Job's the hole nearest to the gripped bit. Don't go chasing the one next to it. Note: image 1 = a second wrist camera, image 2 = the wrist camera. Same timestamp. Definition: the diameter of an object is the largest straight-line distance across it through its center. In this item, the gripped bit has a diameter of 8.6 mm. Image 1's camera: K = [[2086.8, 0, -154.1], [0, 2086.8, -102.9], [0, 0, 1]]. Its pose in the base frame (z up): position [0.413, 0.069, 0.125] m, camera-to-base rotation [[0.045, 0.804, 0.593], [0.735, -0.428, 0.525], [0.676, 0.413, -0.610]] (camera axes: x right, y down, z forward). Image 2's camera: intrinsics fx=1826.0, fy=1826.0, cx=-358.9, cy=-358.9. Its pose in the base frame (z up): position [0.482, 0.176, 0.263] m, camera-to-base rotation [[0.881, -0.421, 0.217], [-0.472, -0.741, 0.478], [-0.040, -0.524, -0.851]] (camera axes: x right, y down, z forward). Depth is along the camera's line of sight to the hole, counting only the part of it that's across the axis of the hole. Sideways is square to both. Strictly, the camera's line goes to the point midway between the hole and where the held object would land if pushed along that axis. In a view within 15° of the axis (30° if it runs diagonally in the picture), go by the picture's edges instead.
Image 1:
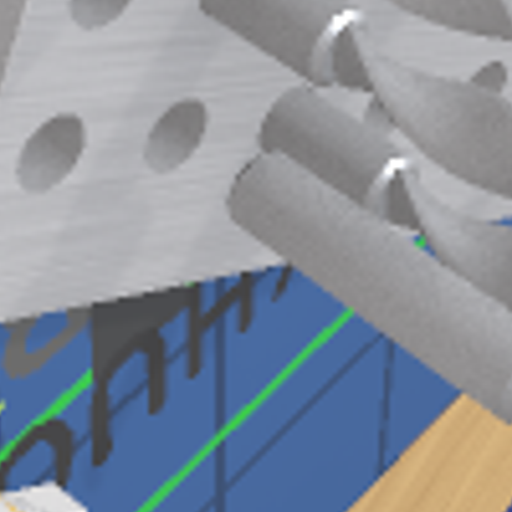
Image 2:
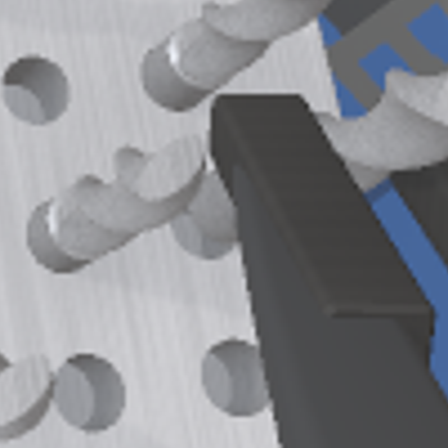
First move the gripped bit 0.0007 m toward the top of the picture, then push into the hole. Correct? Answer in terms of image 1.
No. That move goes the wrong way. Move the gripped bit 0.0007 m toward the bottom of the picture. Then slide it straight in.

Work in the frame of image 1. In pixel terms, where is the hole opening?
(175, 136)

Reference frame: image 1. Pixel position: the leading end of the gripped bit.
(253, 184)

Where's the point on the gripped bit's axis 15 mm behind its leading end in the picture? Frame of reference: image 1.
(365, 264)

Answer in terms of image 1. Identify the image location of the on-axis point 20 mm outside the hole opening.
(316, 237)

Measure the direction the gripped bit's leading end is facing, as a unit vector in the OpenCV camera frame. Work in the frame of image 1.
[-0.58, -0.42, 0.70]

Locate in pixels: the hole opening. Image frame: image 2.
(205, 222)

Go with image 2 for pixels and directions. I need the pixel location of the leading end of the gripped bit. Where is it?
(222, 208)

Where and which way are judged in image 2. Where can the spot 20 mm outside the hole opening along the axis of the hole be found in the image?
(248, 202)

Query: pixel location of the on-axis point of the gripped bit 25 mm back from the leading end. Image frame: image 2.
(282, 179)

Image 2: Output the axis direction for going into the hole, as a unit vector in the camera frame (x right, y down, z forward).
[0.03, 0.41, 0.91]

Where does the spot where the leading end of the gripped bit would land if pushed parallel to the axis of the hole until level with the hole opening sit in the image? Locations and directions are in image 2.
(200, 219)

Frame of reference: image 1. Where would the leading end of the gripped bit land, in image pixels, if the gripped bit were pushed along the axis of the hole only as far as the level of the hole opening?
(180, 131)

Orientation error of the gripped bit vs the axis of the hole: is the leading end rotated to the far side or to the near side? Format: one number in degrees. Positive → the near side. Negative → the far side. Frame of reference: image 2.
0
